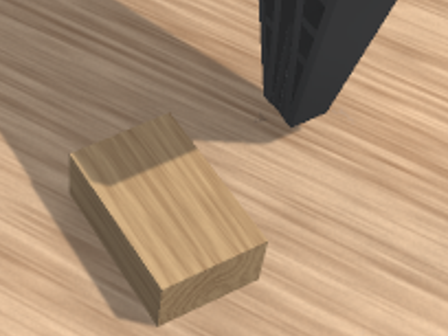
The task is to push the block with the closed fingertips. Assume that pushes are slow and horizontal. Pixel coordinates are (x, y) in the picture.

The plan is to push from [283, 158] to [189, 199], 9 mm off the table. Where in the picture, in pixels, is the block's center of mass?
[163, 216]

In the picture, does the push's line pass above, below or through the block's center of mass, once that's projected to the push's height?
Through it

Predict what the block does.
It slides along with almost no turn.
